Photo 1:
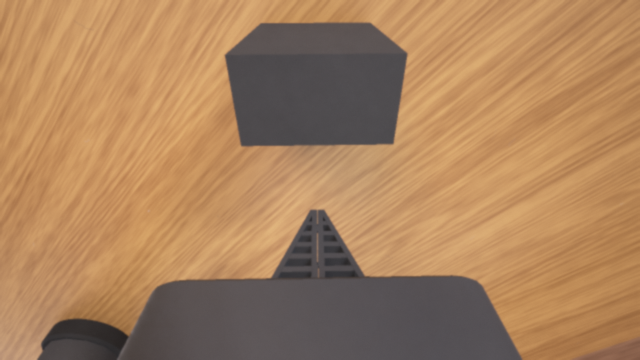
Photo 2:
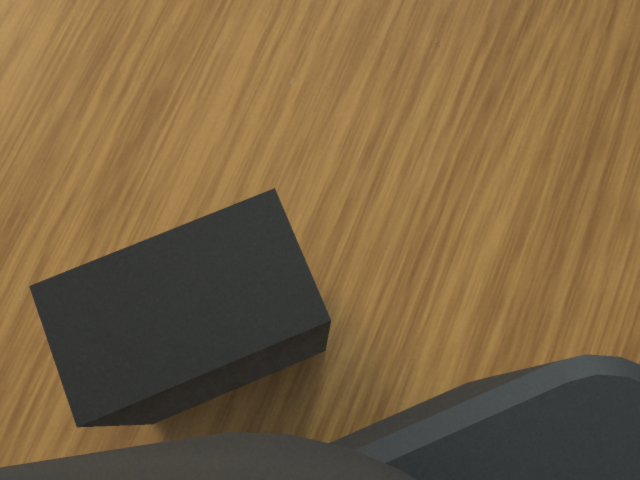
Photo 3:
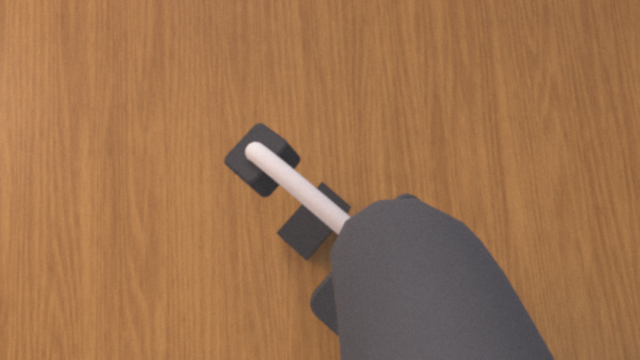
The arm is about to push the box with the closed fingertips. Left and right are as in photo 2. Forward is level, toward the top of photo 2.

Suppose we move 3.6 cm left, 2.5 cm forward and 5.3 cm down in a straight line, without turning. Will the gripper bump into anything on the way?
Yes.
